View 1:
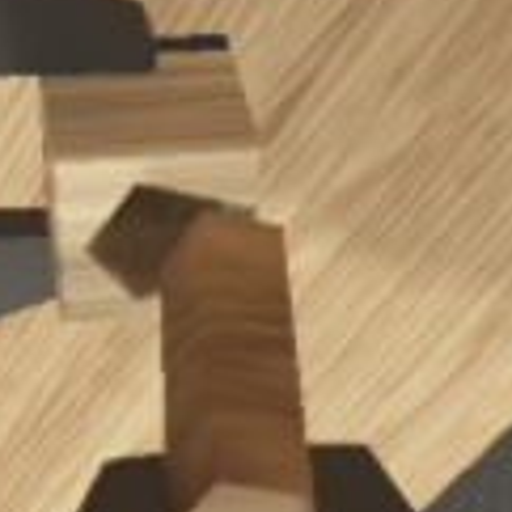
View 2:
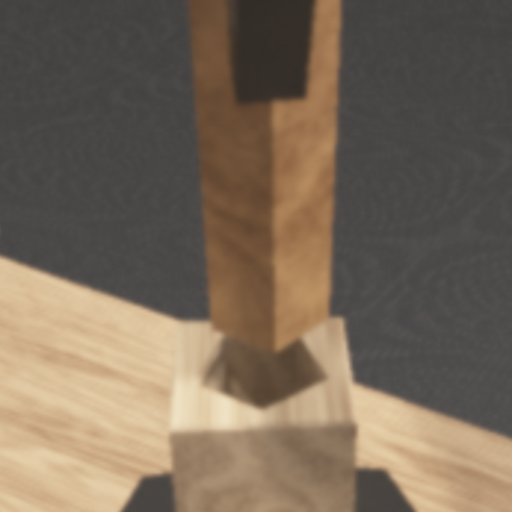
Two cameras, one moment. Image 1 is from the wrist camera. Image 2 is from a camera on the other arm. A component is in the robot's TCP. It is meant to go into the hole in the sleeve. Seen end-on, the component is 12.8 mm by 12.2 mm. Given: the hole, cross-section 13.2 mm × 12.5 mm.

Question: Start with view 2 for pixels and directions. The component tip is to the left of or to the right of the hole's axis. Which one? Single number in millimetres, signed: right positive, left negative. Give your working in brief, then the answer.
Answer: Tip at (267, 312), hole at (260, 368)
Gap along the axis ≈ 2.8 mm
Pushed straight in, it lands at (268, 334)
Its miss has a component of 8.7 px right
Scale that way ≈ 9.11 px/mm
Offset = 8.7 / 9.11 = 1.0 mm
So: 1.0
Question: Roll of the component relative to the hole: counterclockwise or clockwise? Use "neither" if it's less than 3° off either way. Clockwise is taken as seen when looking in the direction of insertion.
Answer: counterclockwise
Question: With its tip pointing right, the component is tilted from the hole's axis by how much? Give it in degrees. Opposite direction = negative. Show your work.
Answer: Tip at (267, 312)
20 mm back along its center line: (265, 148)
If it were straight, that would be at (263, 137)
The difference has a component of 0.9 px right
At about 10.35 px/mm, that's 0.9 / 10.35 = 0.1 mm
Its tail end leans asin(0.1 / 20) = 0° that way
So: 0
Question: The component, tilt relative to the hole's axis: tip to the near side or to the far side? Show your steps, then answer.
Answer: If it were straight, the component would be seen about 58° from end-on
It's seen about 51° from end-on
Its tail end leans 58 - 51 = 7° to the near side, so its tip points to the far side
So: far side
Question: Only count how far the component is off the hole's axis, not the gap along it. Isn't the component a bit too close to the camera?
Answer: No
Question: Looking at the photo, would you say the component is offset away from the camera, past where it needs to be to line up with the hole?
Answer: Yes
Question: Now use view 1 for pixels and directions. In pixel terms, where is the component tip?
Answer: (228, 262)
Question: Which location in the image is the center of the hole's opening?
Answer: (158, 241)
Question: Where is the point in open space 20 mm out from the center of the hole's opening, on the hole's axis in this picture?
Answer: (186, 372)
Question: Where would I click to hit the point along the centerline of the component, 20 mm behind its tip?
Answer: (237, 397)
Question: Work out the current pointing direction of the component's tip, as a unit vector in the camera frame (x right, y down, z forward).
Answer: [-0.03, -0.73, 0.69]
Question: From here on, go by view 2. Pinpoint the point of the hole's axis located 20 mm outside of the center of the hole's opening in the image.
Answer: (255, 194)
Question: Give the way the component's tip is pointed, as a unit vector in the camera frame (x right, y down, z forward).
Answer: [0.03, 0.66, 0.75]
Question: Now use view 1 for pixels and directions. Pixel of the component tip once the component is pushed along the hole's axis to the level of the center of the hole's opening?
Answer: (224, 246)
